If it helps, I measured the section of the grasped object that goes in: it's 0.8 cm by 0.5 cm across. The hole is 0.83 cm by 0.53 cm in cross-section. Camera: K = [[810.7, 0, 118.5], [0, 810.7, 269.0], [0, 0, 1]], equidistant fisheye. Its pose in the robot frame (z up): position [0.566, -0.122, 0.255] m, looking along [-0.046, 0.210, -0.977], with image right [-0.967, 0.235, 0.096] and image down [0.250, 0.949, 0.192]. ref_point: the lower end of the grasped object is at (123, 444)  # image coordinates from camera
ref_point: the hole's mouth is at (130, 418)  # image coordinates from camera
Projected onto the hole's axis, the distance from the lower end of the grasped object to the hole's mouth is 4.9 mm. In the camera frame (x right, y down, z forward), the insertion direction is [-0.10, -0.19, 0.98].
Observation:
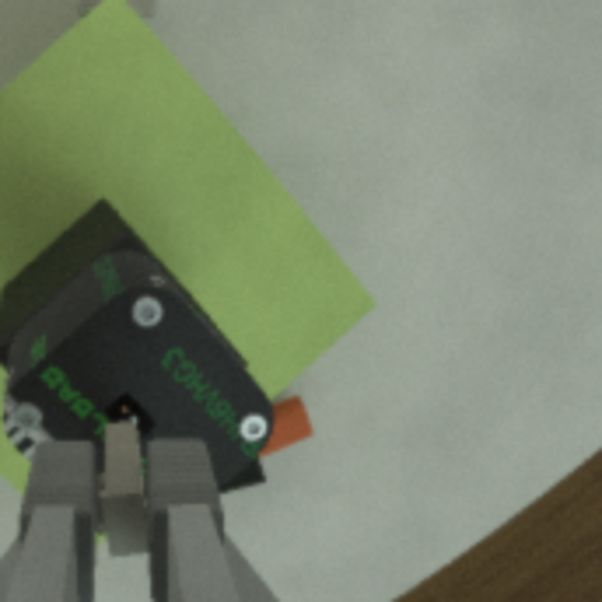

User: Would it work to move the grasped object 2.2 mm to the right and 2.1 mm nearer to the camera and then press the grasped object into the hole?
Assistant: No. Swing the grasped object's back end 5° to the right, pivoting on its leading end. Turn it 34° anticlockwise, as seen from its back end. Then make that move, and push it straight in.
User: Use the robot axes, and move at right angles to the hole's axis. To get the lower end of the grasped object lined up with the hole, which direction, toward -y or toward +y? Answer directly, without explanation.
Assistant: -y
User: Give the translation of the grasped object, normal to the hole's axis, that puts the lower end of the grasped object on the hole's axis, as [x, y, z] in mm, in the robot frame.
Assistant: [-2.2, -2.1, 0.0]
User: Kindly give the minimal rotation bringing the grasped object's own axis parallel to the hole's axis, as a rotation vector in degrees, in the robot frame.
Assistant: [-1, -5, 0]
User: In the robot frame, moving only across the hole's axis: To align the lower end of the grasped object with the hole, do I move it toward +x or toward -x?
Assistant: -x
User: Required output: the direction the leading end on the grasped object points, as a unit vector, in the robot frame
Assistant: [-0.09, 0.01, -1.00]
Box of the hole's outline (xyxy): [101, 391, 158, 444]
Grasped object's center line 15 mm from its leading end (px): (124, 485)
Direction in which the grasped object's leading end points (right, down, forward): [-0.01, -0.21, 0.98]
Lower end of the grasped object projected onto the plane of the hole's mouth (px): (120, 432)
